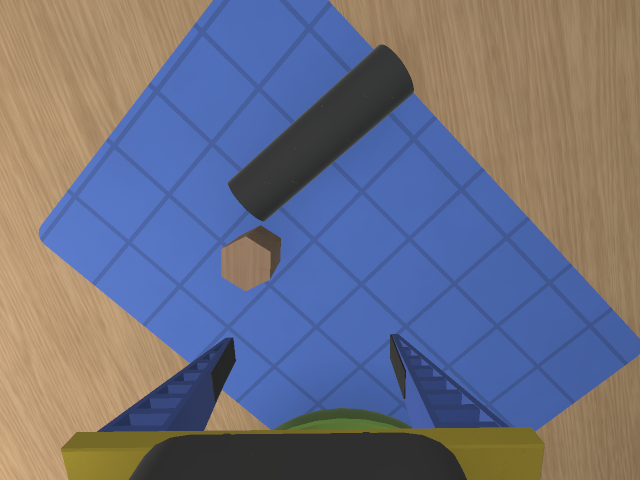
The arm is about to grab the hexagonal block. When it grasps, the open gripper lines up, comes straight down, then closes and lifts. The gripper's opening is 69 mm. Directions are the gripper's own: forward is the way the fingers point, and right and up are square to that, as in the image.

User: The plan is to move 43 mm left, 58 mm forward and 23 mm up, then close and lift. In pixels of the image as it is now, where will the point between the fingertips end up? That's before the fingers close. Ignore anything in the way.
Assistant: (244, 263)

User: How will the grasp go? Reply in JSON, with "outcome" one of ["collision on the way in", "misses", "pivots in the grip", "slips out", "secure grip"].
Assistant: {"outcome": "misses"}

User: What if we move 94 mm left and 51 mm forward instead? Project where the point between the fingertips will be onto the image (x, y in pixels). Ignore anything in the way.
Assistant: (163, 305)

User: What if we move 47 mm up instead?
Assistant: (306, 244)

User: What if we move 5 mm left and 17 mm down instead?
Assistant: (302, 382)

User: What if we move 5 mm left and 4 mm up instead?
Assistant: (299, 340)

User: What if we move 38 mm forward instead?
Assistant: (315, 311)

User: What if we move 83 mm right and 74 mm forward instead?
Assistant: (442, 284)

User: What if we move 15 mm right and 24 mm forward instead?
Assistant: (342, 321)

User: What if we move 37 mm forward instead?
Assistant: (315, 311)
